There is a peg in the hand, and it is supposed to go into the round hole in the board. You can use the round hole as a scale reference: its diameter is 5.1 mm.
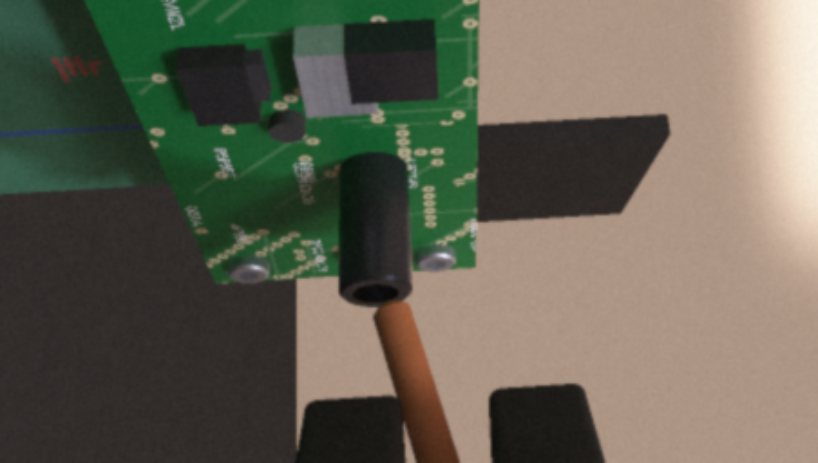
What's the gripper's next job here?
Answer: Swing the peg's tail end 15 degrees left, pivoting on its tip. Move the peg 0.0015 m left and 0.0017 m farther from the camera. Then guide it straight in.
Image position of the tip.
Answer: (389, 306)
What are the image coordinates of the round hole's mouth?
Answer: (375, 293)
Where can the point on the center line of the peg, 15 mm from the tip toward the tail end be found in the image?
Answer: (432, 444)
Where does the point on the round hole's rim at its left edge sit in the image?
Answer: (352, 294)
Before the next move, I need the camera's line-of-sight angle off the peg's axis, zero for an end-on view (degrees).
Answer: 68 degrees
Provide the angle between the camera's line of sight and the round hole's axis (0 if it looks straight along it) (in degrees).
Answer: 67 degrees
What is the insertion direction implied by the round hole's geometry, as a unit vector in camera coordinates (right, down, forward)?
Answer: [-0.06, -0.80, 0.60]
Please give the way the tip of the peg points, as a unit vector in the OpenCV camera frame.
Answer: [-0.32, -0.76, 0.57]
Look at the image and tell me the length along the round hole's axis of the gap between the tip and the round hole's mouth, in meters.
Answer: 0.0022 m
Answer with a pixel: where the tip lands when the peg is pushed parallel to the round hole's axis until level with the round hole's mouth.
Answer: (389, 287)
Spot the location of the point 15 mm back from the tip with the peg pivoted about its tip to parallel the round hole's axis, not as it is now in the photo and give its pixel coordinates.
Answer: (393, 452)
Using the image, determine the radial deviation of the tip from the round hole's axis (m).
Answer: 0.0022 m
